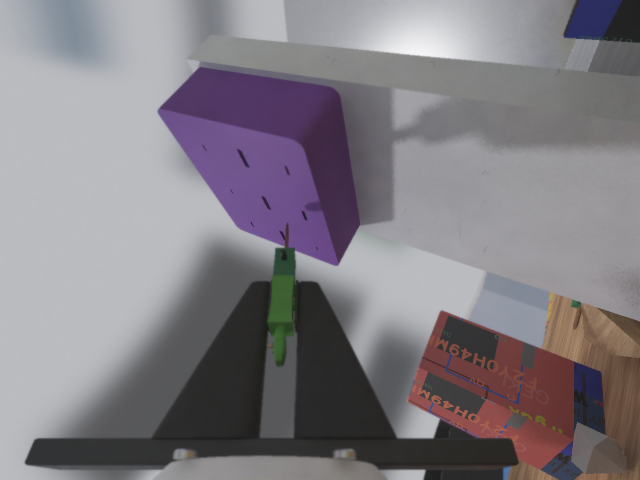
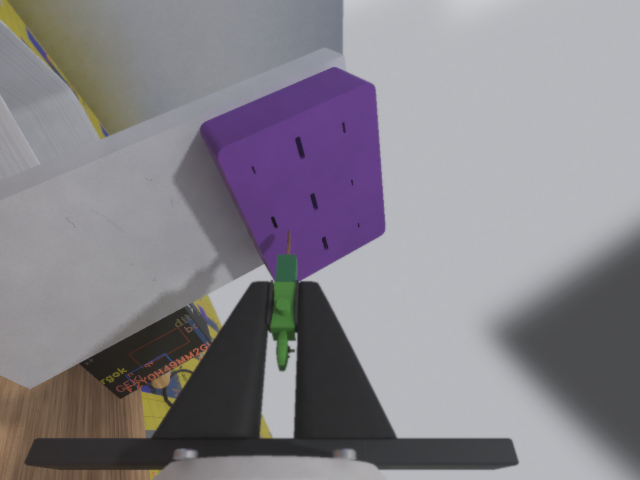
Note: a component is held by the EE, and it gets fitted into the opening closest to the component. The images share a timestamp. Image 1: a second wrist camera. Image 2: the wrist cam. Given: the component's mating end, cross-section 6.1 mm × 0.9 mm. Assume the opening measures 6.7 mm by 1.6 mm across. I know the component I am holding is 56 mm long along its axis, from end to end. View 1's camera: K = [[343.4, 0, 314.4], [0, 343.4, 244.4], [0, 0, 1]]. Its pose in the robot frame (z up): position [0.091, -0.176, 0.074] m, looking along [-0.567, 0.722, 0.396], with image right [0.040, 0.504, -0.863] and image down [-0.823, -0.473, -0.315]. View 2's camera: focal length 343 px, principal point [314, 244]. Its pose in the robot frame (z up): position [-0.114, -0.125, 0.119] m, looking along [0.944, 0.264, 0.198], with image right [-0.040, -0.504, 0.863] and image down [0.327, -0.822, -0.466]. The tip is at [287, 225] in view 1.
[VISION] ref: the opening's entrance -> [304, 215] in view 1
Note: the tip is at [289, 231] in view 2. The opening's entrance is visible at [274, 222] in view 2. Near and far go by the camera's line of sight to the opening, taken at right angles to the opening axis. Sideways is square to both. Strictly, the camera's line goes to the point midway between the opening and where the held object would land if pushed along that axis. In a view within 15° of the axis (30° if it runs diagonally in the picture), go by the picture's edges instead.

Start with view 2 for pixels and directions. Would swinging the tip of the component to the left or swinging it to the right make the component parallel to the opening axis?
left
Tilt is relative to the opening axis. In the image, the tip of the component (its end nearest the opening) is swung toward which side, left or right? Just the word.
right
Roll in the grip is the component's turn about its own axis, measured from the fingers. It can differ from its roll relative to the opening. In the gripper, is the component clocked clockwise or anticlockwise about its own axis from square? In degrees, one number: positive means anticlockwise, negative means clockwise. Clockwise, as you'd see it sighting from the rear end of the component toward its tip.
0.0
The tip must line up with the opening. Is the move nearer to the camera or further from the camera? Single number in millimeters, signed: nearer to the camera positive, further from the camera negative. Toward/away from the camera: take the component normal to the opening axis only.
+2
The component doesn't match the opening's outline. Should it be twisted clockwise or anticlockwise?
anticlockwise
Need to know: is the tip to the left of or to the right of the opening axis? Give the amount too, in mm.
right, 3 mm
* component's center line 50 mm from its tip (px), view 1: [280, 346]
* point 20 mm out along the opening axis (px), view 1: [280, 255]
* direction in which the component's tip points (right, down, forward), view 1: [0.00, -0.80, 0.61]
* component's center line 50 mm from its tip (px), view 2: [282, 351]
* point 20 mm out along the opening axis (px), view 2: [294, 250]
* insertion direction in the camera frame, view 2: [-0.47, -0.58, 0.67]
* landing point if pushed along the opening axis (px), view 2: [282, 222]
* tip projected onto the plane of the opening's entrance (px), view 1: [296, 210]
